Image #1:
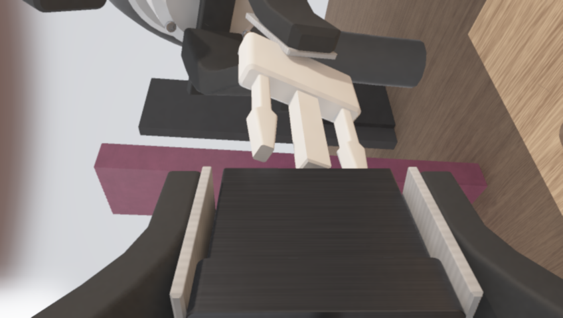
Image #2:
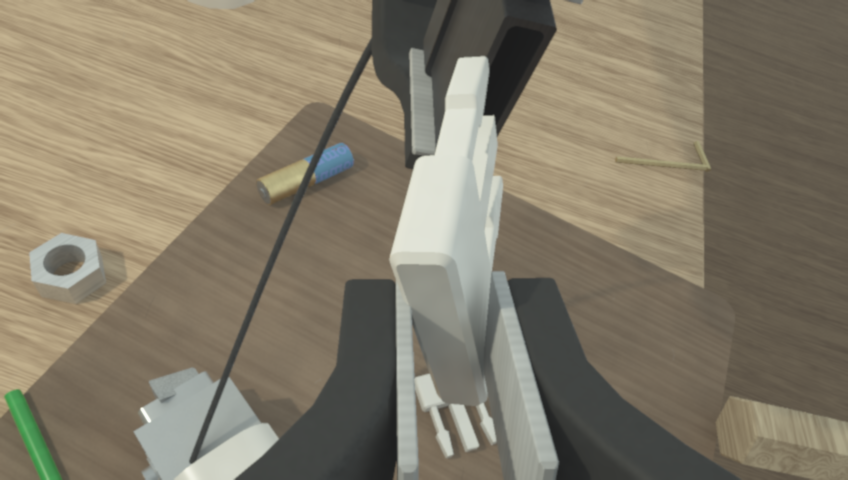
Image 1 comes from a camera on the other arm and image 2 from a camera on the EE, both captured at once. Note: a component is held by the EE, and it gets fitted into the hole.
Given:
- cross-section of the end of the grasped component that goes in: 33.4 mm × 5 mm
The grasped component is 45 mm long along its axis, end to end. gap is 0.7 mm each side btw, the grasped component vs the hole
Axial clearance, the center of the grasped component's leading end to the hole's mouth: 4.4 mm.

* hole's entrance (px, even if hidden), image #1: [306, 184]
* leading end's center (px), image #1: [314, 170]
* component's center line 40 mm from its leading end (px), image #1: [298, 73]
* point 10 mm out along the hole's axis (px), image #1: [303, 160]
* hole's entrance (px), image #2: [489, 105]
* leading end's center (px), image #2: [482, 129]
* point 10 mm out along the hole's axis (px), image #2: [494, 146]
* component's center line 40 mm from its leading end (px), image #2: [449, 312]
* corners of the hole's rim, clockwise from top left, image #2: [510, 24], [546, 32], [473, 167], [444, 162]
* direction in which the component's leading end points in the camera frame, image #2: [0.17, -0.76, 0.63]
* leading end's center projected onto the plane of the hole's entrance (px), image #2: [480, 111]
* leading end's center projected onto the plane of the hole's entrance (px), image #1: [315, 181]
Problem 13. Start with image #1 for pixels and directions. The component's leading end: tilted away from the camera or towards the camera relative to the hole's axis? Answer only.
away
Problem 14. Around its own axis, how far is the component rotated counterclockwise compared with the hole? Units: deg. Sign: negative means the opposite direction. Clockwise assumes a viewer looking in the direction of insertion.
27
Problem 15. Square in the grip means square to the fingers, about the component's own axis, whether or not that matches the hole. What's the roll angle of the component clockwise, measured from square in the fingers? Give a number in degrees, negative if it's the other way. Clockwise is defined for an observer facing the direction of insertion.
-13
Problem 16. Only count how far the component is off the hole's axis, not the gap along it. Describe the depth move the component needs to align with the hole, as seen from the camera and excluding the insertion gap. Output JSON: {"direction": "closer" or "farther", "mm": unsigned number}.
{"direction": "farther", "mm": 1}
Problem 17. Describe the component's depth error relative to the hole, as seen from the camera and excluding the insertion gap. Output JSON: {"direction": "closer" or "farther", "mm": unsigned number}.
{"direction": "closer", "mm": 1}
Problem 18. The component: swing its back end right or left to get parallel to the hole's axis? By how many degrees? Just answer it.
right, 1 degree
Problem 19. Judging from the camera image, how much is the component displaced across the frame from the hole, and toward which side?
2 mm toward the right
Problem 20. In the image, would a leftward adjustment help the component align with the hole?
Yes
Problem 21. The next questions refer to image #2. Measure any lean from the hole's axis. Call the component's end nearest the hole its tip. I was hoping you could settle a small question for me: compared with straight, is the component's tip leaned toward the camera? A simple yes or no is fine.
No
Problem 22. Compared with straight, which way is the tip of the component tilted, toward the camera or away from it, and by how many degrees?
Away from the camera, 8°
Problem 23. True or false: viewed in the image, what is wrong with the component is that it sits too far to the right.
False
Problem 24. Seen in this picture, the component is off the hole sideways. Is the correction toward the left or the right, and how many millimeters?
Toward the right, 2 mm
